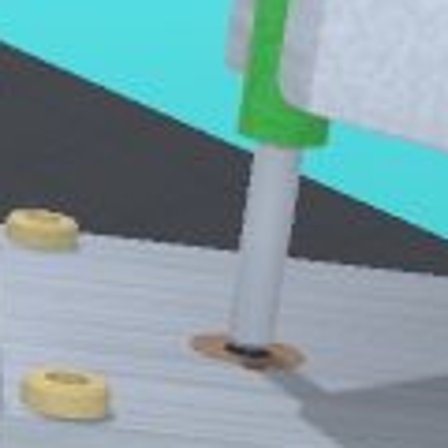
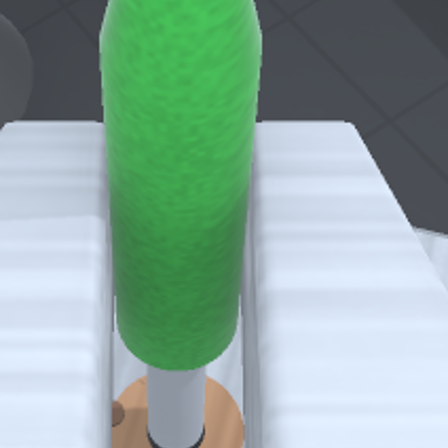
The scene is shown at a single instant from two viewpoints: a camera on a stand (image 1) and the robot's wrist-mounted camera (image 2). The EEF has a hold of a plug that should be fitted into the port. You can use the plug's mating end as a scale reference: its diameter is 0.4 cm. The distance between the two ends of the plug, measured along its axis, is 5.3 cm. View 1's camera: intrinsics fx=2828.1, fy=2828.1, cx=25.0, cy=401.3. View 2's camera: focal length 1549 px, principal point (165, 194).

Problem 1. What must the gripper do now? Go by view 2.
It's lined up and straight, so slide it straight in.
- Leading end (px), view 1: (248, 344)
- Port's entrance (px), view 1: (247, 351)
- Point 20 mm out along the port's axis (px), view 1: (284, 120)
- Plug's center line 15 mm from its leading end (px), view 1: (275, 172)
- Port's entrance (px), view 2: (175, 431)
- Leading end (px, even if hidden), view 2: (175, 428)
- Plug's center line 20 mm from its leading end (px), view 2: (177, 300)
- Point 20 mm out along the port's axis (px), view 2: (177, 305)
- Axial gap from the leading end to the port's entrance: 0.6 mm
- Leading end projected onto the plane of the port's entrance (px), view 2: (175, 431)
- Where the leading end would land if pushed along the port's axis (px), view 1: (247, 351)
